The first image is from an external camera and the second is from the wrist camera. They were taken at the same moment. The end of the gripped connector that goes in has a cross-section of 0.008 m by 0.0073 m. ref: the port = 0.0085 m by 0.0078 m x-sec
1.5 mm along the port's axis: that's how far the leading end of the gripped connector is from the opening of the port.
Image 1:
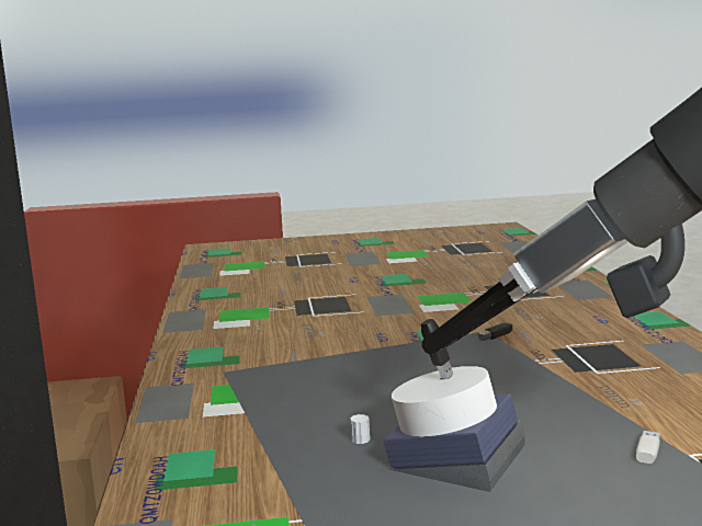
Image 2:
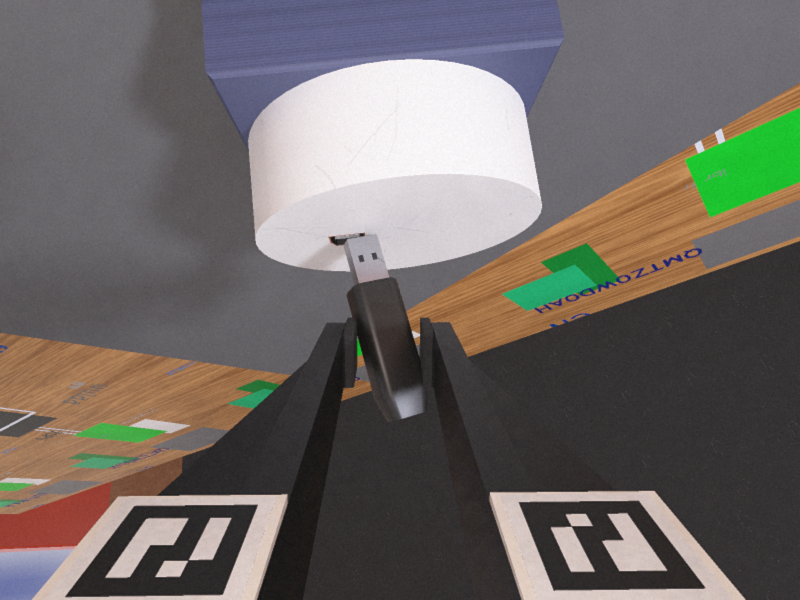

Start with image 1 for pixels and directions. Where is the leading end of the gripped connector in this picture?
(446,376)
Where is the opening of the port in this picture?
(446,377)
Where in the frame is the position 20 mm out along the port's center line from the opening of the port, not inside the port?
(439,352)
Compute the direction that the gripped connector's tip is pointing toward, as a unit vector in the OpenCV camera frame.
[0.34, 0.91, 0.23]
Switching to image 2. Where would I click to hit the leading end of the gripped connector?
(358,241)
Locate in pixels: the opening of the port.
(347,239)
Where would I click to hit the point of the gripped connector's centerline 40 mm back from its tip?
(401,393)
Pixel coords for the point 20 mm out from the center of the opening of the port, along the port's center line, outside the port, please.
(355,314)
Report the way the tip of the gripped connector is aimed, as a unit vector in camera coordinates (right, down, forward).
[-0.27, -0.95, 0.18]
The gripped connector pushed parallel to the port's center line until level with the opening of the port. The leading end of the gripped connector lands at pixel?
(357,235)
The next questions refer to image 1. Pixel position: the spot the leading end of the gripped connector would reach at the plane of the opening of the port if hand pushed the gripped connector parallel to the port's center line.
(447,378)
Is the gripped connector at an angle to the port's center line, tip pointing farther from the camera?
Yes
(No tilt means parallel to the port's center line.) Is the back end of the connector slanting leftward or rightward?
It slants leftward.
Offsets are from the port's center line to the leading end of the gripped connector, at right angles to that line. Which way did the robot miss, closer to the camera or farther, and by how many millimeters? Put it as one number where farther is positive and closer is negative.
-4 mm
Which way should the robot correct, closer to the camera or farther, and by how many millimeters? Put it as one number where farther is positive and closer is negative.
+4 mm
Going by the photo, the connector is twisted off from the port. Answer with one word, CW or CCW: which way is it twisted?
CW
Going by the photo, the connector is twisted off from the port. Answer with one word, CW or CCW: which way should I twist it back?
CCW
